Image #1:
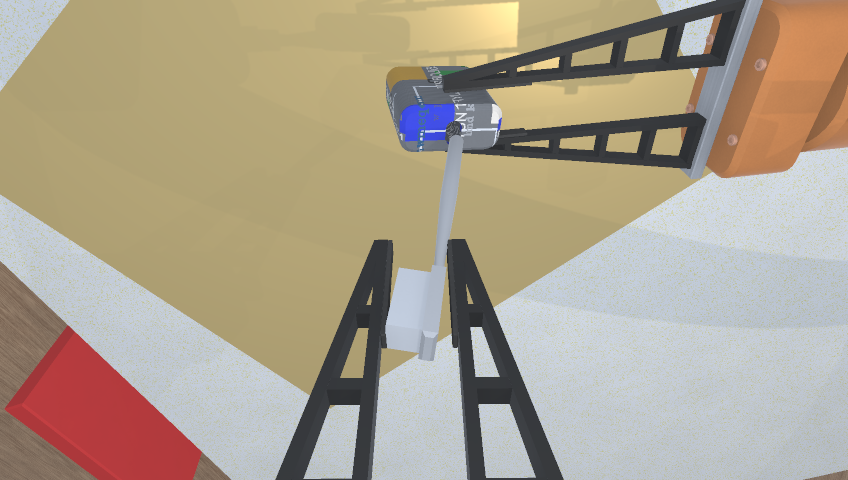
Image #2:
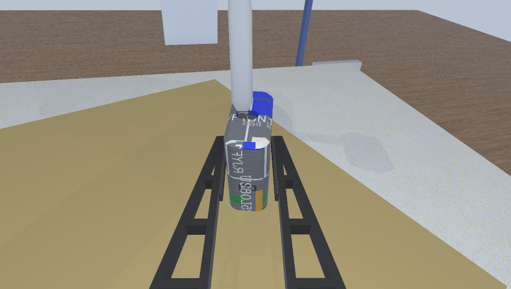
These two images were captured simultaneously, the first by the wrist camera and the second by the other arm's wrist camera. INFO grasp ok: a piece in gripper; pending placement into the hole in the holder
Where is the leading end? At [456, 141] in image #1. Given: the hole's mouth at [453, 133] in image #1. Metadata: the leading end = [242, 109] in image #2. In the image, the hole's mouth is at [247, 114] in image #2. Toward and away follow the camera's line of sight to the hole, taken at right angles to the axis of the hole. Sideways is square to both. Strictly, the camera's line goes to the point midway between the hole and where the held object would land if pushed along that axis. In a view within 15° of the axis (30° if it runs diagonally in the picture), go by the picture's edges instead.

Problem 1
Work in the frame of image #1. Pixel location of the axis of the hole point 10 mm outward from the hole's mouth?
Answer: [459, 144]

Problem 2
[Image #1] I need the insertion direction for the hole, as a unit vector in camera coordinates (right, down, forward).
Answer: [-0.17, -0.61, 0.78]

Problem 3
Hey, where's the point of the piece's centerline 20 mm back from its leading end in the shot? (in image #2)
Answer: [241, 66]

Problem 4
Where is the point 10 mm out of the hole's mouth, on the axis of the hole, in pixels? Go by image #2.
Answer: [246, 97]

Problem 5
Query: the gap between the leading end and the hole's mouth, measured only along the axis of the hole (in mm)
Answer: 3.2

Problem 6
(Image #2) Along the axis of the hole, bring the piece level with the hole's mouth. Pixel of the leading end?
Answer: [242, 115]

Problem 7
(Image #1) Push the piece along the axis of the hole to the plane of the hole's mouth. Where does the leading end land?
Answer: [454, 137]

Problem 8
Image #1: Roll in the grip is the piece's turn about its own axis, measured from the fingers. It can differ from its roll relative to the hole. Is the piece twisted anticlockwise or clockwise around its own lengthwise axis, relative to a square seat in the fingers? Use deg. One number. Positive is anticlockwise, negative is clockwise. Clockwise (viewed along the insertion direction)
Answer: -6.0

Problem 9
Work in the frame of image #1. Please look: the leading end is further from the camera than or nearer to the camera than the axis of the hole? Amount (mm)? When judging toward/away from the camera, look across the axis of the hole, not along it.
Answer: 2.2 mm further

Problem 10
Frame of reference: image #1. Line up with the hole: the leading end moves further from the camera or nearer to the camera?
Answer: nearer

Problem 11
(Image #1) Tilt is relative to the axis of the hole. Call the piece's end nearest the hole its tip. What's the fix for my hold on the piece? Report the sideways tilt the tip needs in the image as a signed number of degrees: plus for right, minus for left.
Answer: -15.5°

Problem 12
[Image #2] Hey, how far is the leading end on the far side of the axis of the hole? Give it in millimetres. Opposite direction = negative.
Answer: -0.4

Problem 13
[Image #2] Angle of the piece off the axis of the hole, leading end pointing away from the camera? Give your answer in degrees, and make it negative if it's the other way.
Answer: -17.0
